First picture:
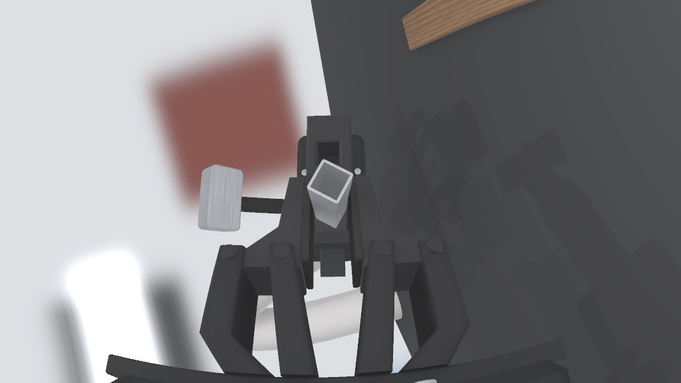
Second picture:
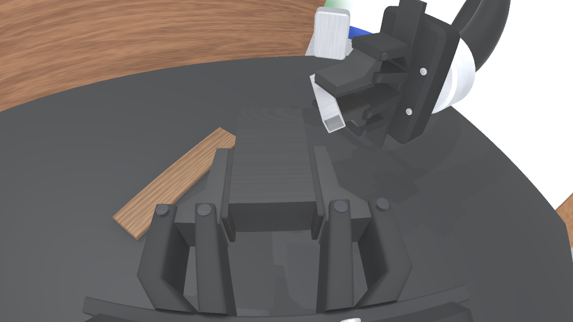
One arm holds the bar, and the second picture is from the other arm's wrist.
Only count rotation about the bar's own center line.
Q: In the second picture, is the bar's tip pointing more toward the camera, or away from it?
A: Toward
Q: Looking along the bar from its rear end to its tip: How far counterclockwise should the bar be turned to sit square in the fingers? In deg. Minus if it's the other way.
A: 30
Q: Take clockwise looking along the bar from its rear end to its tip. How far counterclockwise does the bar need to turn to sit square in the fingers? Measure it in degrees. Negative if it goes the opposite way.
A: 30
